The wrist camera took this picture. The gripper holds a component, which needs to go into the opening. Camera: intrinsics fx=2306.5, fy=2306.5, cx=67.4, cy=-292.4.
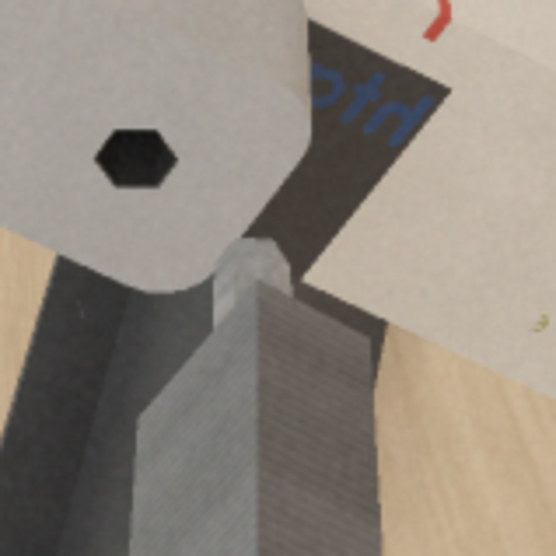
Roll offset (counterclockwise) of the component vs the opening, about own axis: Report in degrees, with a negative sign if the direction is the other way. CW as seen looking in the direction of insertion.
-3
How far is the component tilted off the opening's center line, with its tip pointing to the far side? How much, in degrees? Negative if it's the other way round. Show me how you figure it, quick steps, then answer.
If it were straight, the component would be seen about 42° from end-on
It's seen about 41° from end-on
Its rear end leans 42 - 41 = 1° to the near side, so its tip points to the far side
Answer: 1
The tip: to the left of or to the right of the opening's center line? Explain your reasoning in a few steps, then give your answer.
Tip at (252, 263), opening at (136, 159)
Gap along the axis ≈ 4.2 mm
Pushed straight in, it lands at (252, 211)
Its miss has a component of 117.7 px right
Scale that way ≈ 17.87 px/mm
Offset = 117.7 / 17.87 = 6.6 mm
Answer: Right
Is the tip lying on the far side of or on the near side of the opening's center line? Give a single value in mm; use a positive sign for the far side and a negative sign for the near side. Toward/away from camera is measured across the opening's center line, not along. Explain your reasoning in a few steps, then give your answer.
Tip at (252, 263), opening at (136, 159)
Gap along the axis ≈ 4.2 mm
Pushed straight in, it lands at (252, 211)
Its miss has a component of 47.5 px to the far side
Scale that way ≈ 13.98 px/mm
Offset = 47.5 / 13.98 = 3.4 mm
Answer: 3.4
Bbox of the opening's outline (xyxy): [97, 131, 174, 187]
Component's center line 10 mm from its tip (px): (252, 394)
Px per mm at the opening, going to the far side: 14.1
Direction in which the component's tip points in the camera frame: [0.07, -0.45, 0.89]
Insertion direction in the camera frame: [0.07, -0.47, 0.88]
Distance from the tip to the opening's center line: 7.4 mm
